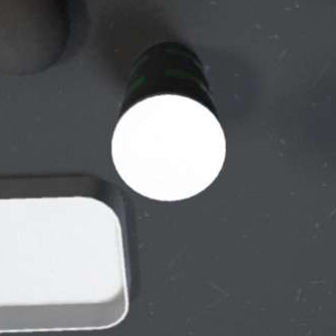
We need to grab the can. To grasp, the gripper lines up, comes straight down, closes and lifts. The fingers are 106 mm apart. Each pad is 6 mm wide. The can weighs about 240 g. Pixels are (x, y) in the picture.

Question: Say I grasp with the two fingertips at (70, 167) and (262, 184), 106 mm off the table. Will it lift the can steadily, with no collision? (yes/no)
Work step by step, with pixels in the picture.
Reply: Way in: clear.
The fingers overlap it by 28 mm from their tips.
They only catch its edge, so the first finger pushes it aside.
Answer: no
